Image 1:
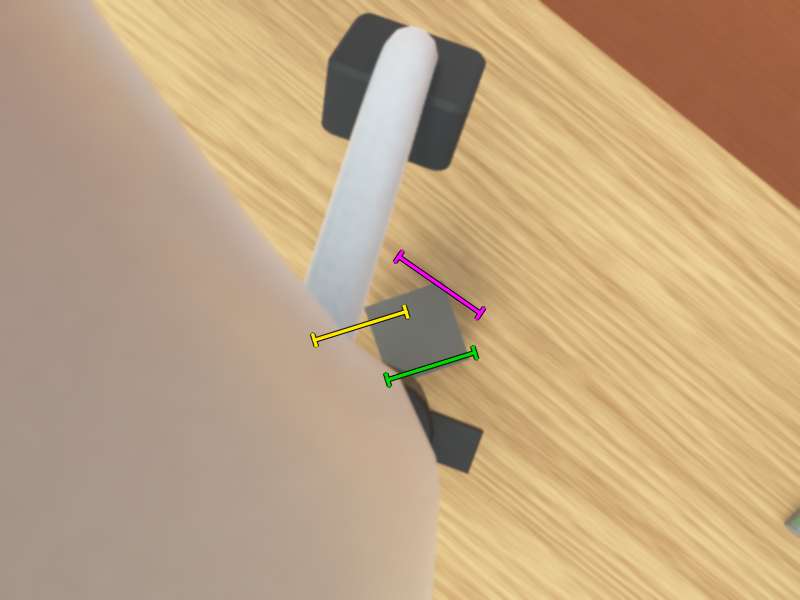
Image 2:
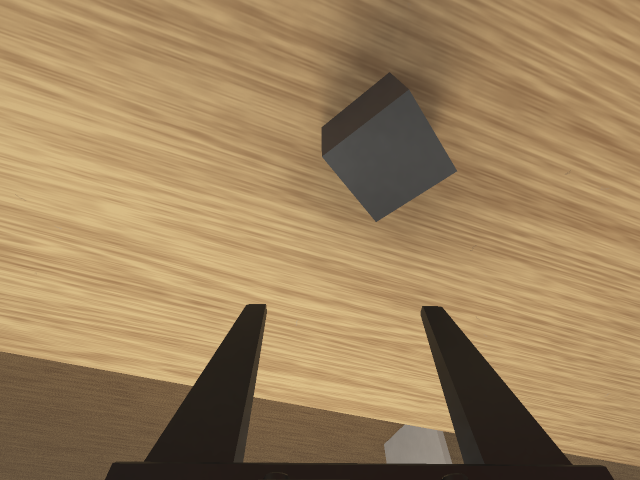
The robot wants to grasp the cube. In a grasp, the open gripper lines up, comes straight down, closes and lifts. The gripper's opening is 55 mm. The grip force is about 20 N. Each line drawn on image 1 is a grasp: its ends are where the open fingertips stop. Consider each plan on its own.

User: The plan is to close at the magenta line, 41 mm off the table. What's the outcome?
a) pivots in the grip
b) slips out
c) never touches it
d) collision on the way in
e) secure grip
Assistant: b

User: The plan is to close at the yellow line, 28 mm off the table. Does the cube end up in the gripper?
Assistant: No
